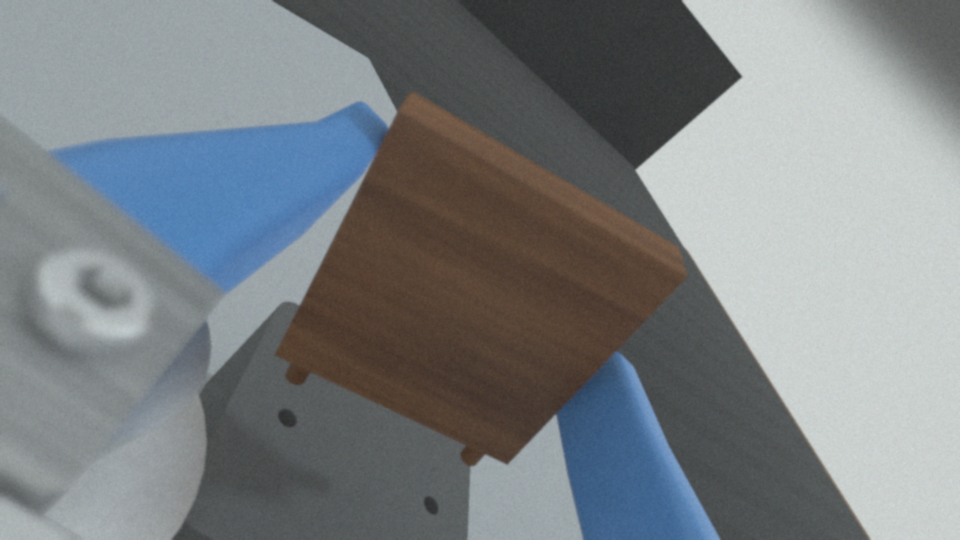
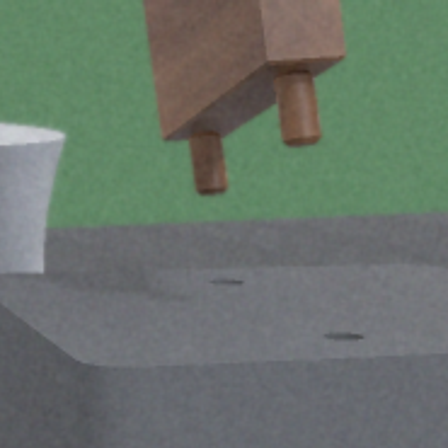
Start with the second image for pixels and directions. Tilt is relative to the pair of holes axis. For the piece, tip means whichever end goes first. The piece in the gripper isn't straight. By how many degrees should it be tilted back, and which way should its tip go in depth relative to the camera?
12°, tip away from the camera
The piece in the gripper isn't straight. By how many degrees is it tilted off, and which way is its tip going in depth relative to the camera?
12°, tip toward the camera
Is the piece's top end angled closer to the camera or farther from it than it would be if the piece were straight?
It's angled farther from the camera.
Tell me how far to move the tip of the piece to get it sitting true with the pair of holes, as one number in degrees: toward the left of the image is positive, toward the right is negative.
8°
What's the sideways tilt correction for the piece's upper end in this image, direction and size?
Right, 8°
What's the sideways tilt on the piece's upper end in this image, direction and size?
Left, 8°
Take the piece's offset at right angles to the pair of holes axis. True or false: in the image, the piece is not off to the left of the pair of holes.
False
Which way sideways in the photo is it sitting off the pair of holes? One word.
left
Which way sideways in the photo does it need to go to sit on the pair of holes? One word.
right
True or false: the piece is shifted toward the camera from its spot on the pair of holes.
False
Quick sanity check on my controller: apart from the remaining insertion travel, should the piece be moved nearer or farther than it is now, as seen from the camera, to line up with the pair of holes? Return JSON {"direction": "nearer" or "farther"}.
{"direction": "nearer"}
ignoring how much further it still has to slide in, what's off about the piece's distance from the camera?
it's too far
